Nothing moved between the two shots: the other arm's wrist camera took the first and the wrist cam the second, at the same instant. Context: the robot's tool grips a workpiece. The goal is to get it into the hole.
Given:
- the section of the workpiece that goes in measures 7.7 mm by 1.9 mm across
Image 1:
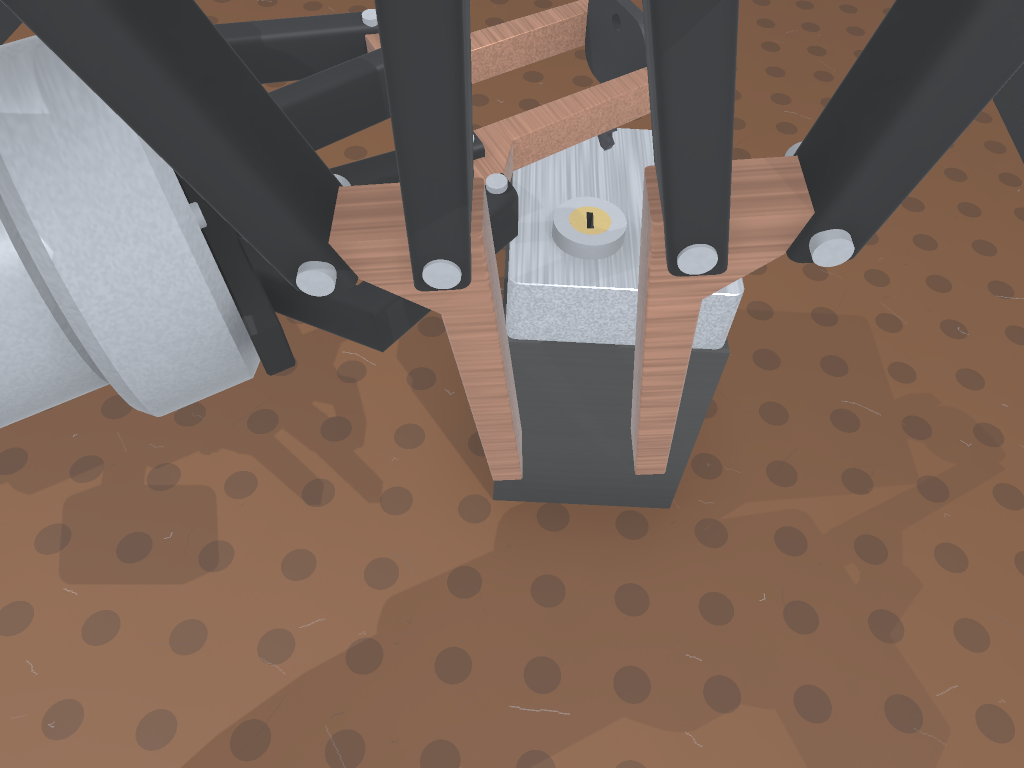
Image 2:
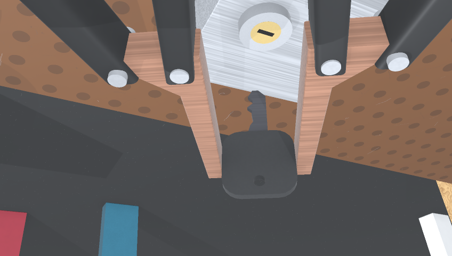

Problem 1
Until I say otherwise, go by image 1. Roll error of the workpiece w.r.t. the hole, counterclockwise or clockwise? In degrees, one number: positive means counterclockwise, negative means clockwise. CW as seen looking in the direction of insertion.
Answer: 31
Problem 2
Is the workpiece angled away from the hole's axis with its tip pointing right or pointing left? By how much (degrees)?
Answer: right, 1°
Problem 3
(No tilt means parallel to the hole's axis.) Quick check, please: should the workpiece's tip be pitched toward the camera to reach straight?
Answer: Yes
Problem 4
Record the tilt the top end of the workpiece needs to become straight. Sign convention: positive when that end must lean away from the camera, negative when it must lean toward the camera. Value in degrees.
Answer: 6°
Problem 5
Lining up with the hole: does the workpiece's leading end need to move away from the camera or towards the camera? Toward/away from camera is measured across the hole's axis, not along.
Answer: away
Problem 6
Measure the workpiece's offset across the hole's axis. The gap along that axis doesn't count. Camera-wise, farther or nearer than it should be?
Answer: Nearer
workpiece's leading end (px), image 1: (605, 147)
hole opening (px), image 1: (590, 220)
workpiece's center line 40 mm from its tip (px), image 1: (621, 18)
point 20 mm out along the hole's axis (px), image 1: (597, 169)
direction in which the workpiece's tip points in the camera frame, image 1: [0.00, 0.54, 0.84]
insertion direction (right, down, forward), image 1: [-0.04, 0.62, 0.78]
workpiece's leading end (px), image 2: (255, 92)
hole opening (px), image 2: (265, 32)
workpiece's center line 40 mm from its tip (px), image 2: (259, 183)
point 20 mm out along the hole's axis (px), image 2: (271, 67)
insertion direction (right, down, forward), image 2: [-0.07, -0.85, 0.52]
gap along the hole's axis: 35 mm
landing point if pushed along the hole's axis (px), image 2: (246, 26)
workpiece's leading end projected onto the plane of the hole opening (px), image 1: (590, 241)
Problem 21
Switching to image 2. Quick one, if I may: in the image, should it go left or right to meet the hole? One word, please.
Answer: right
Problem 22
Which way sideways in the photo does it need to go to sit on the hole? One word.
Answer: right
